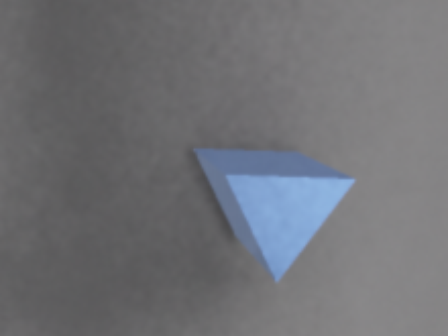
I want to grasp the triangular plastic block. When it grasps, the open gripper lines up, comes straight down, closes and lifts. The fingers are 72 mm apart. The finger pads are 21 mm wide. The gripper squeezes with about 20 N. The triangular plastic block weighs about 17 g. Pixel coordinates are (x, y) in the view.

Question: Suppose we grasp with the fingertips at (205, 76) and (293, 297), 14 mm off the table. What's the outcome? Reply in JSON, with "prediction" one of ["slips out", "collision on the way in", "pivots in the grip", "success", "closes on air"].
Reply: {"prediction": "success"}
